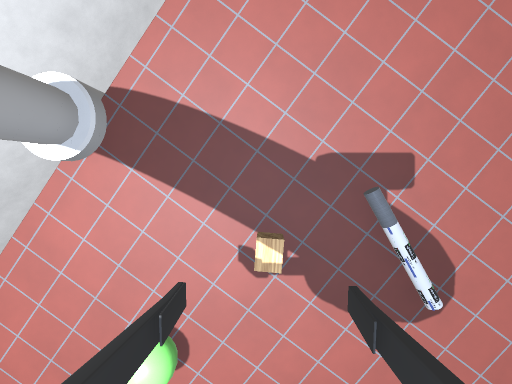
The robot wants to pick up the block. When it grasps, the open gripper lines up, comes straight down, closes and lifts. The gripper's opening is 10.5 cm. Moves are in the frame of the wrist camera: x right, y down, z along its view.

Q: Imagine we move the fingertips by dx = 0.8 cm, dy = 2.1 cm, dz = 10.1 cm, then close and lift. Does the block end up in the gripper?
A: No
